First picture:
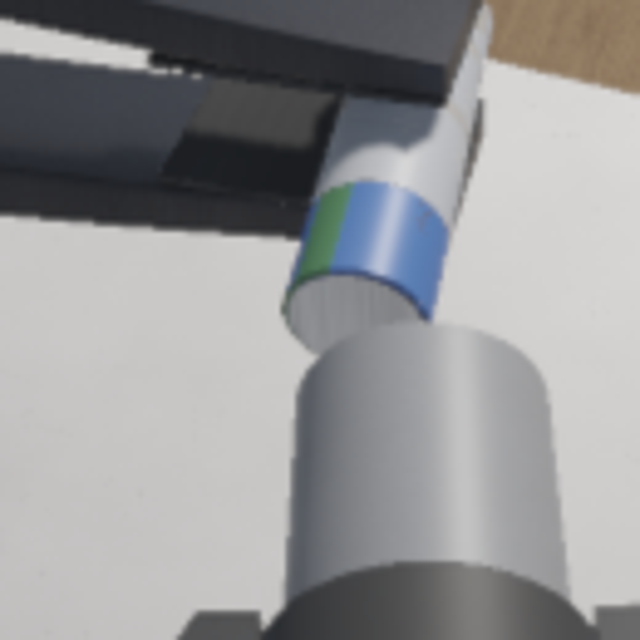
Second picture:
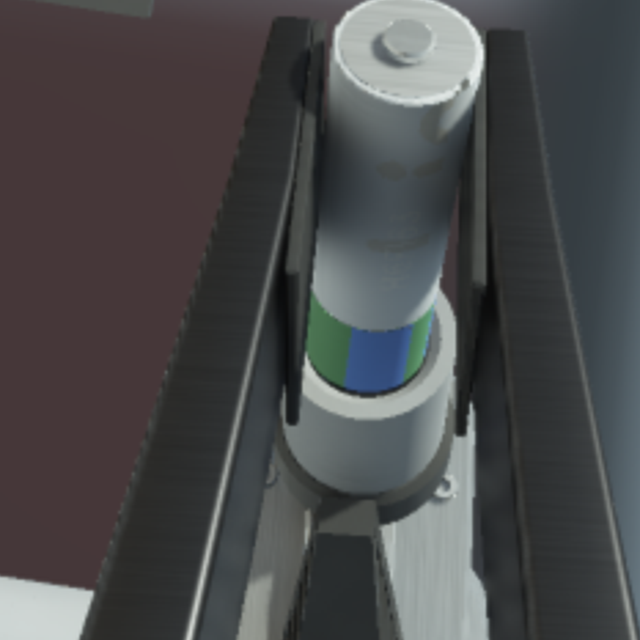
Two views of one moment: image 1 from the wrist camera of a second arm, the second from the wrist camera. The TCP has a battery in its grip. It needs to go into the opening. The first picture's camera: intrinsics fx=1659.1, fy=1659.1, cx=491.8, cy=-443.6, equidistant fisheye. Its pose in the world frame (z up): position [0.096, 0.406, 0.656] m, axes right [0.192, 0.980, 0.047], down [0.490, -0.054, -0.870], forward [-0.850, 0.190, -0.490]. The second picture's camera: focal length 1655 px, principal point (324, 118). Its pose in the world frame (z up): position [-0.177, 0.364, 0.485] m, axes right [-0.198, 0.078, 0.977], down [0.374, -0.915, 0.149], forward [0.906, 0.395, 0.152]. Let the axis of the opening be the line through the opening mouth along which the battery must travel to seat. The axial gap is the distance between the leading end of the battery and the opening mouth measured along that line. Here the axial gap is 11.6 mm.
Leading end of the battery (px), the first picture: (355, 323)
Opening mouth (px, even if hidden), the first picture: (422, 409)
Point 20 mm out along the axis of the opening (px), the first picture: (419, 263)
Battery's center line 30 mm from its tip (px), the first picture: (405, 125)
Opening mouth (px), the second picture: (367, 334)
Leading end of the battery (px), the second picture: (365, 340)
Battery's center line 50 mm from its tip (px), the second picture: (408, 45)
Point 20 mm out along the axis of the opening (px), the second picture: (370, 261)
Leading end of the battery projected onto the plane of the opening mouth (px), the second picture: (363, 380)
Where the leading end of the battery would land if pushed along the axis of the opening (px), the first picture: (352, 410)

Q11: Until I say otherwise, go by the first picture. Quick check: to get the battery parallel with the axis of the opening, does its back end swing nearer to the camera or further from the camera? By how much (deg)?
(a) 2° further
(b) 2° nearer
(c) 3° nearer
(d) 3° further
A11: d

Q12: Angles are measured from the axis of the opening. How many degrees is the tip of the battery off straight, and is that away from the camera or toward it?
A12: 3°, away from the camera

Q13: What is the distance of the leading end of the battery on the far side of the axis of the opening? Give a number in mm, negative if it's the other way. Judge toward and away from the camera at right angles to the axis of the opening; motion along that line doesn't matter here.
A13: +0.3

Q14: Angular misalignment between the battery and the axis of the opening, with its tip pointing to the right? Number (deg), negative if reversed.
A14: -9

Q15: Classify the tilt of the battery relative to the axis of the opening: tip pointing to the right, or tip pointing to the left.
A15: Left

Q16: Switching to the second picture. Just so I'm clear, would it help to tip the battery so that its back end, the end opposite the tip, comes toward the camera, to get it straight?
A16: Yes

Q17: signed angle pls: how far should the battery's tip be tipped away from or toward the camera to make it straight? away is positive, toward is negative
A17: +9°
